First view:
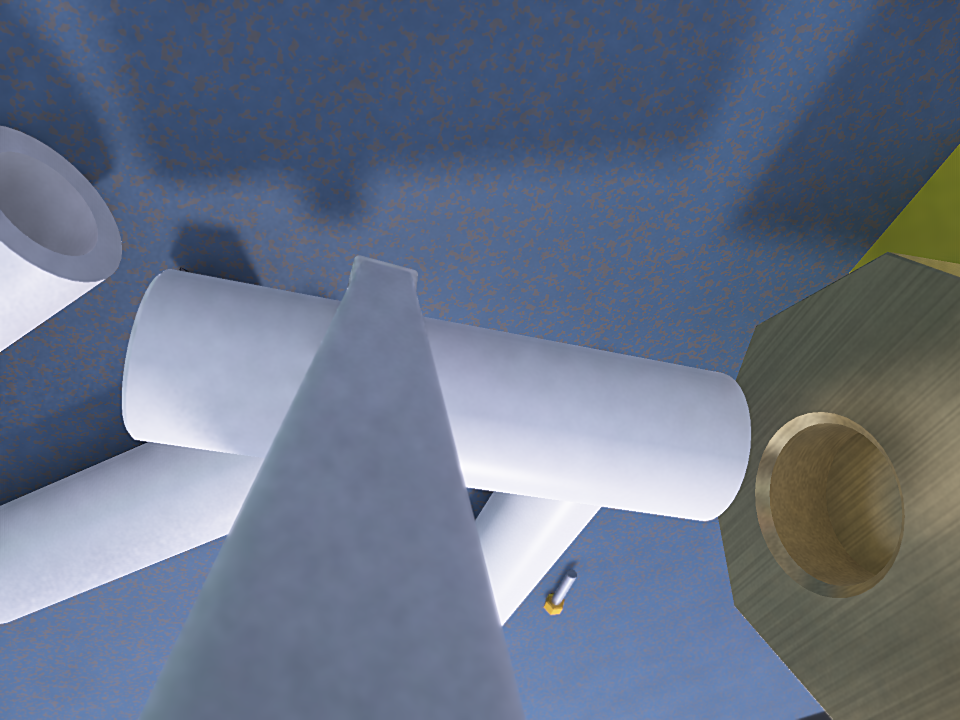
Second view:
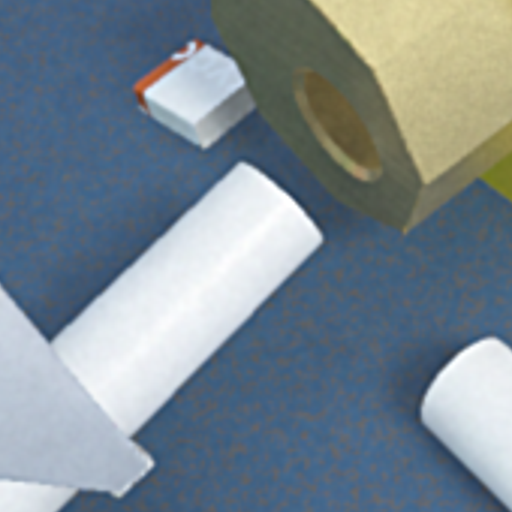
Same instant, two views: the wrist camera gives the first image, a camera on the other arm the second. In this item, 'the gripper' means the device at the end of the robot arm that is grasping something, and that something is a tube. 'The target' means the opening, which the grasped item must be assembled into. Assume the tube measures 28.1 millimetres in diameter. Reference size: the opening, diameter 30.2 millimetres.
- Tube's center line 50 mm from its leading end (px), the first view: [450, 403]
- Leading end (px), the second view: [281, 202]

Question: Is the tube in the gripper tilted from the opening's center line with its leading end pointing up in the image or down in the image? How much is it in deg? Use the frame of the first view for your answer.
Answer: Down, 8°

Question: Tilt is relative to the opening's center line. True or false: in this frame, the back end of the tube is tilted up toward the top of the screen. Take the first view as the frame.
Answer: True

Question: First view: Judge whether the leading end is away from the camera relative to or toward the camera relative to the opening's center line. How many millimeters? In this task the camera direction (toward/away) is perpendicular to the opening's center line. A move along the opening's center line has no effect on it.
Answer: Away, 7.3 mm

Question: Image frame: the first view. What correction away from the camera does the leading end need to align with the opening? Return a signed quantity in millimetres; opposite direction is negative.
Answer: -7.3
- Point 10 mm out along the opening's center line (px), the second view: [303, 147]
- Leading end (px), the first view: [707, 445]
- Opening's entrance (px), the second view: [335, 125]
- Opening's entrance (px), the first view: [821, 502]
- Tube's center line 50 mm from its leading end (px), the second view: [126, 354]

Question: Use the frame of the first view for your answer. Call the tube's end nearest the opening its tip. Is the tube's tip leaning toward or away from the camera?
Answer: It's leaning toward the camera.
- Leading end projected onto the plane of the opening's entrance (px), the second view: [343, 158]
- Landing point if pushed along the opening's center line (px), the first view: [788, 447]

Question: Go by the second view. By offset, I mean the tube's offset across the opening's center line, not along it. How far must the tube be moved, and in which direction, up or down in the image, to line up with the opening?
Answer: 7.9 mm up

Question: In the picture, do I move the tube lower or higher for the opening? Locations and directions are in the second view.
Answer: Move it higher in the picture.

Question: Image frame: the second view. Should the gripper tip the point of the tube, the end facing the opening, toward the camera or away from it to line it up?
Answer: Away from it

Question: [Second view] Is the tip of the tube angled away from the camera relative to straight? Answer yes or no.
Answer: no
